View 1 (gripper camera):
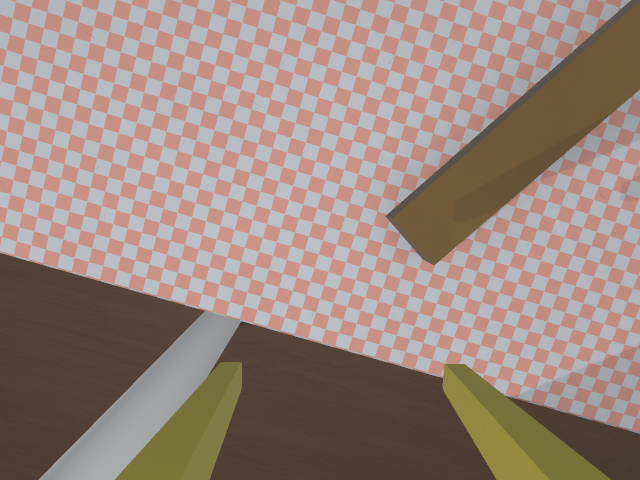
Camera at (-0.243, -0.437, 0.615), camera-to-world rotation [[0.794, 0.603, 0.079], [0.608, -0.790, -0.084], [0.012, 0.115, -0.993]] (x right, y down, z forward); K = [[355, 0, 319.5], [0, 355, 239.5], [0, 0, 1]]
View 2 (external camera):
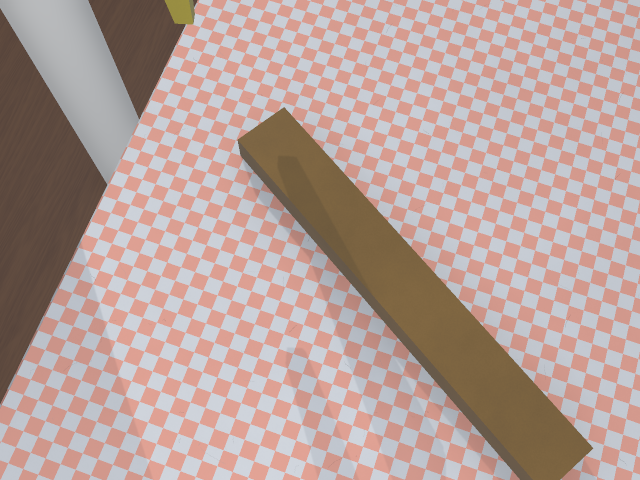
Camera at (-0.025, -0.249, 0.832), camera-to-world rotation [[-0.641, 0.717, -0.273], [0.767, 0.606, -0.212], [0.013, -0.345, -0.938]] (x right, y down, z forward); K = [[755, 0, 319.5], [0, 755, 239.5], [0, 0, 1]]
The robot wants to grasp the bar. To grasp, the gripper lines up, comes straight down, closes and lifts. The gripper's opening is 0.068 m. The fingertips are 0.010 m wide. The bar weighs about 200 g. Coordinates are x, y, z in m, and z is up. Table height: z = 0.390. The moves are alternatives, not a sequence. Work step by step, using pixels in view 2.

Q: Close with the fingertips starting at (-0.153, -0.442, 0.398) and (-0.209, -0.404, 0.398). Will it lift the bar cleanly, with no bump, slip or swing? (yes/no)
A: Open fingertips: (208, 149) and (310, 123)
Their height above the table: 0.008 m
Way in: clear.
The fingers overlap it by 0.015 m from their tips.
They meet a corner or a slope.
That's too steep for friction to hold.
Answer: no

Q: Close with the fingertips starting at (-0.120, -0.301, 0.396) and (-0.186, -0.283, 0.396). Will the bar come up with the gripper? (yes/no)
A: Open fingertips: (346, 325) and (437, 264)
Their height above the table: 0.006 m
Way in: clear.
The fingers overlap it by 0.016 m from their tips.
Width at the pads: 0.037 m
Once gripped, the pads press on it about 5° from head-on.
Weight: about 200 g
Center of mass: (400, 288), 0.001 m horizontally from the middle of where it's gripped
The pads can hold that.
Answer: yes

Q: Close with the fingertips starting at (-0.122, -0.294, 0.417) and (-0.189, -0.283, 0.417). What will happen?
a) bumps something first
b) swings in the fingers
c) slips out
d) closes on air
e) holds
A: Open fingertips: (360, 323) and (446, 249)
Their height above the table: 0.027 m
Way in: clear.
Between the pads: nothing. They close 0.005 m short of it.
Answer: d
